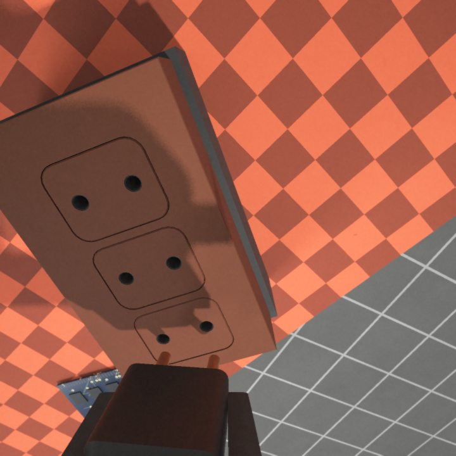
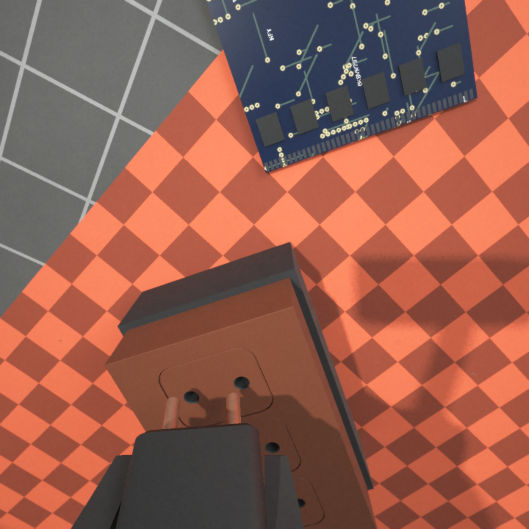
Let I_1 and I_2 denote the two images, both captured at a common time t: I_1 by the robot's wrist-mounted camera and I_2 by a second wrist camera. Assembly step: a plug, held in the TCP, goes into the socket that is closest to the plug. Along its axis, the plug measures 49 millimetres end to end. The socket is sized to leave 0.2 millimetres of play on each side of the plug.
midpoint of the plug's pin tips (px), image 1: (190, 356)
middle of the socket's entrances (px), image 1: (184, 332)
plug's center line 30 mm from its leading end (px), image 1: (169, 423)
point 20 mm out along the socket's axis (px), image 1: (178, 374)
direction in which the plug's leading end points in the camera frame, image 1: [0.09, -0.28, 0.96]
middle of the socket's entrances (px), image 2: (216, 390)
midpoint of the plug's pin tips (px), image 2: (203, 398)
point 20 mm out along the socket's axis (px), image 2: (207, 435)
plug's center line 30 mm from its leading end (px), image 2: (198, 494)
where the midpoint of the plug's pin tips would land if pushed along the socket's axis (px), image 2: (207, 380)
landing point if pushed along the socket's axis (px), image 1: (192, 340)
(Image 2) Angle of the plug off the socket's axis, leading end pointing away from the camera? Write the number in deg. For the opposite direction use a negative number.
-8.2
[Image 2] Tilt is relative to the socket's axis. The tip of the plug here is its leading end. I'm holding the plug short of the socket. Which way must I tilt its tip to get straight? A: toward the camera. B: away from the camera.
B
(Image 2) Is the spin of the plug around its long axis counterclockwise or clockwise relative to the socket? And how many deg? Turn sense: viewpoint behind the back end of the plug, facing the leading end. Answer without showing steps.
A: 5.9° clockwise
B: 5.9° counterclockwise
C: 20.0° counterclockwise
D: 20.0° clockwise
D
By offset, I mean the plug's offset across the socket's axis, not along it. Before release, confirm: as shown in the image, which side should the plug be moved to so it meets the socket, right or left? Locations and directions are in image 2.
Right
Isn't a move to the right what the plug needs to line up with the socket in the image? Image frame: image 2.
Yes
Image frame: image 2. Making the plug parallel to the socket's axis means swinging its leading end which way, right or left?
right
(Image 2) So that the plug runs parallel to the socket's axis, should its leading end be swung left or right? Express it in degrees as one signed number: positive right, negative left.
8.0
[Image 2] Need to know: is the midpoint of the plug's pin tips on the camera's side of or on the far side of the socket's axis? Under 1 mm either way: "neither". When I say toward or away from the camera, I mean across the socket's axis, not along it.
camera's side
